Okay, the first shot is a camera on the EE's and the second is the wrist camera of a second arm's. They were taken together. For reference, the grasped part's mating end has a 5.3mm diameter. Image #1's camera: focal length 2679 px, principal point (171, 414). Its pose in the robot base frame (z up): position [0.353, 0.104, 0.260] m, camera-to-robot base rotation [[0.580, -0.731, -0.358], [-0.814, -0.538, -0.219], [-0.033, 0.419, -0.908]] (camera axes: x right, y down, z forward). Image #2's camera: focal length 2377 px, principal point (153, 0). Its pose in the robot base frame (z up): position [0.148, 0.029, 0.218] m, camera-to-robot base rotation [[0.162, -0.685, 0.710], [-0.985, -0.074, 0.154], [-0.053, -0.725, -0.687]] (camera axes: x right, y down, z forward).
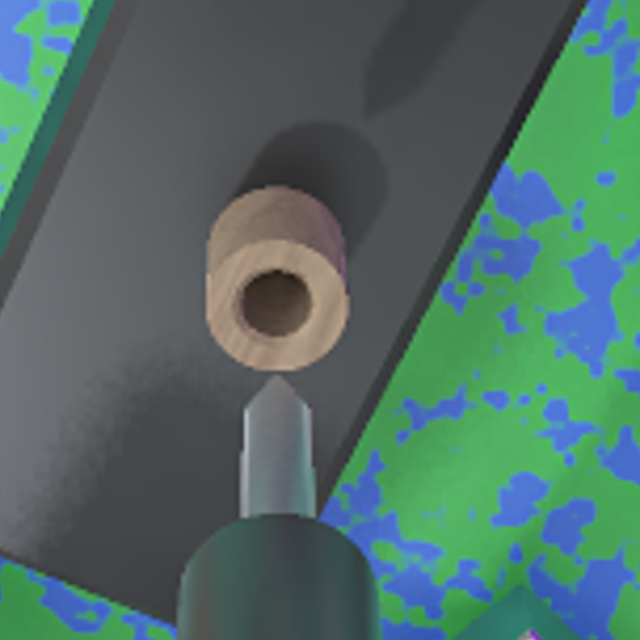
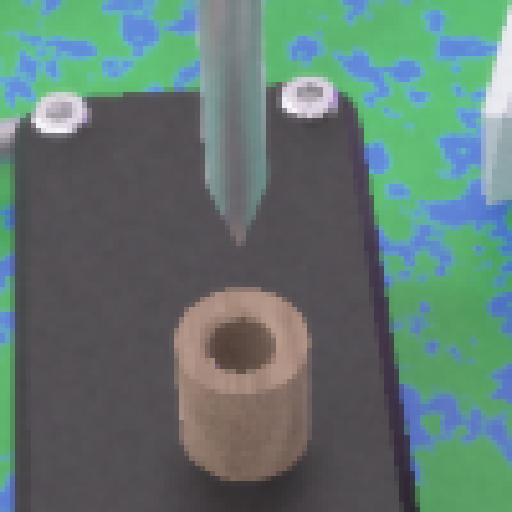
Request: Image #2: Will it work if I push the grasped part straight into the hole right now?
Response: Yes. It's lined up and straight, so slide it straight in.
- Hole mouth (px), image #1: (276, 306)
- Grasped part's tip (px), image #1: (277, 379)
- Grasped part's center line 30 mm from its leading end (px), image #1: (278, 551)
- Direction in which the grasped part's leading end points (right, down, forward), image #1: [0.03, -0.42, 0.91]
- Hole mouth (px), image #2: (241, 340)
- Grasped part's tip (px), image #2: (239, 239)
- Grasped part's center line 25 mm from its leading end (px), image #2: (230, 33)
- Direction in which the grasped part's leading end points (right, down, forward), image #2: [0.05, 0.72, 0.69]
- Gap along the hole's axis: 14 mm
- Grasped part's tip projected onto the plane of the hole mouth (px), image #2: (243, 343)
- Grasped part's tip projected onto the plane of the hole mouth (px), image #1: (276, 311)
